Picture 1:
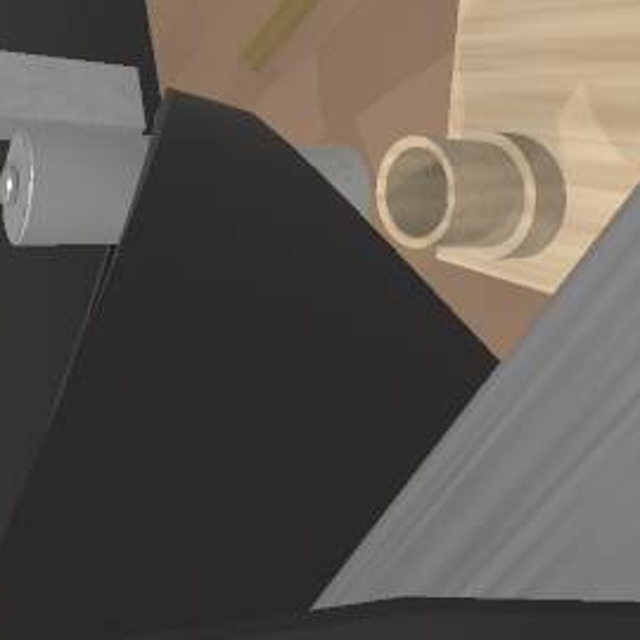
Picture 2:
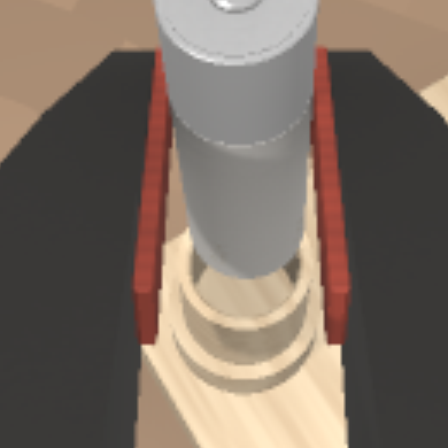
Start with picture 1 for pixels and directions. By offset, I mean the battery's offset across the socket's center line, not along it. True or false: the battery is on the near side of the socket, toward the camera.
True
